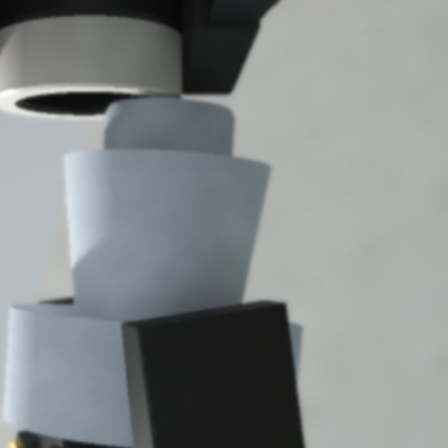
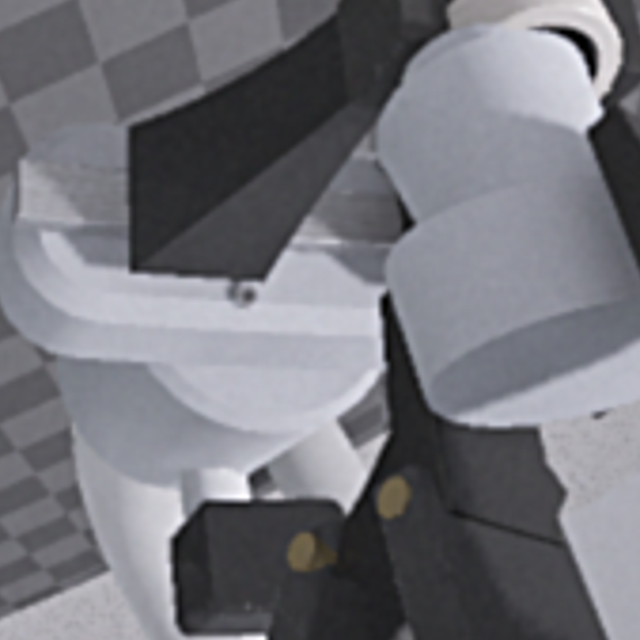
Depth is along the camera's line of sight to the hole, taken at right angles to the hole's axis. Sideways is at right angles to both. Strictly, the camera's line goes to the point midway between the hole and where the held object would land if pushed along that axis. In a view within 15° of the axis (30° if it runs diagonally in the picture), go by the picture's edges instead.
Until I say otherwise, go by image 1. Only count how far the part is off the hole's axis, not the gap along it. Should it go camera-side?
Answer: Yes.
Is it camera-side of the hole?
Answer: No.
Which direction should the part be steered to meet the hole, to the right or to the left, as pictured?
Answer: It should be steered to the left.
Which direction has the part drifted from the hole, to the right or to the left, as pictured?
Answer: It has drifted to the right.
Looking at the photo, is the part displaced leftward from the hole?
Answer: No
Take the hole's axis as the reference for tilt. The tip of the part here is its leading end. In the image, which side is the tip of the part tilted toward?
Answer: Right
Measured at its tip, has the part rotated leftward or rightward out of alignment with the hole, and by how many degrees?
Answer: Rightward, 4°
